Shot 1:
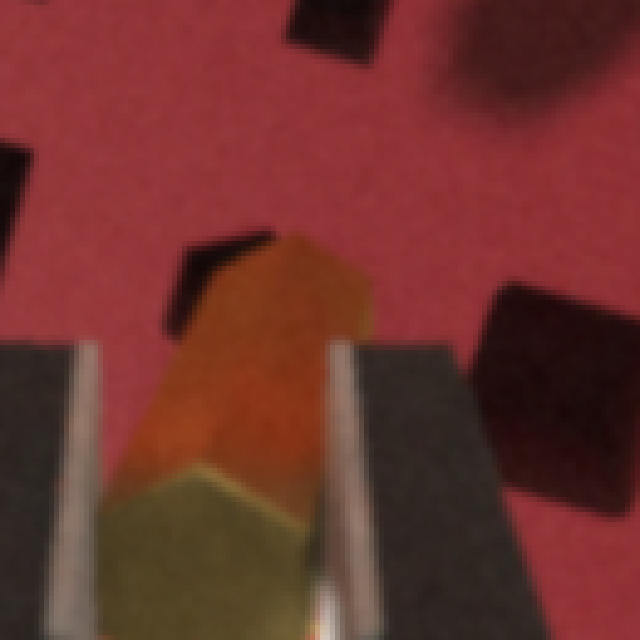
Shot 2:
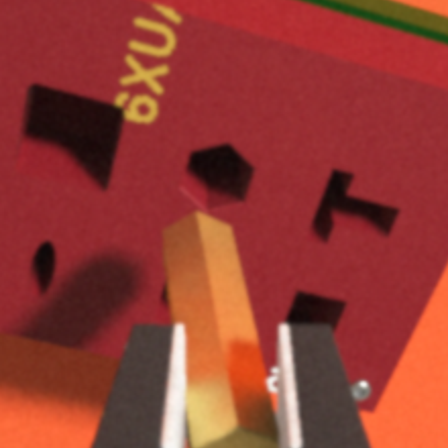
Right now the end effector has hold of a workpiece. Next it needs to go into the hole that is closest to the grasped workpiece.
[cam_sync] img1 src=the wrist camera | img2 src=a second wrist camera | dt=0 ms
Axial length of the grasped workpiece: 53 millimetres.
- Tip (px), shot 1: (294, 318)
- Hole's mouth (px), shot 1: (246, 308)
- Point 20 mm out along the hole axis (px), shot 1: (240, 388)
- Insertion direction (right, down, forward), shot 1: [0.04, -0.37, 0.93]
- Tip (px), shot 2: (196, 244)
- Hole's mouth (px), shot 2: (217, 178)
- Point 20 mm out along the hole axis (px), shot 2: (219, 234)
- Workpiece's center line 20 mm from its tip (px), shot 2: (209, 314)
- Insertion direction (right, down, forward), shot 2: [-0.03, -0.63, 0.78]
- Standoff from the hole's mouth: 16.1 mm
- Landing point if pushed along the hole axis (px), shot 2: (196, 199)
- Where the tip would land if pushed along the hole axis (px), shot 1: (295, 258)
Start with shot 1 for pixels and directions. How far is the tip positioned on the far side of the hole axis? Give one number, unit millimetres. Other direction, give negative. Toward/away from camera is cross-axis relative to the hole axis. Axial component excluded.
-4.1
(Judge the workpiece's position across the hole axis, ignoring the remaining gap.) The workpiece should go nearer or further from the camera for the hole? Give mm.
Further, 4.1 mm.
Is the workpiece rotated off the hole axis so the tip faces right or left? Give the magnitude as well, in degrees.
5° right
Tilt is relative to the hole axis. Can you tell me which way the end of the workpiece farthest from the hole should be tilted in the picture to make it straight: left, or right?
Right
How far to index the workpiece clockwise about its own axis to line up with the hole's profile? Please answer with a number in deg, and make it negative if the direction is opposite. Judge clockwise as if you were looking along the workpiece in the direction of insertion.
16
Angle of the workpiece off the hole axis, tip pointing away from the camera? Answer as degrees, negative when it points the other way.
1
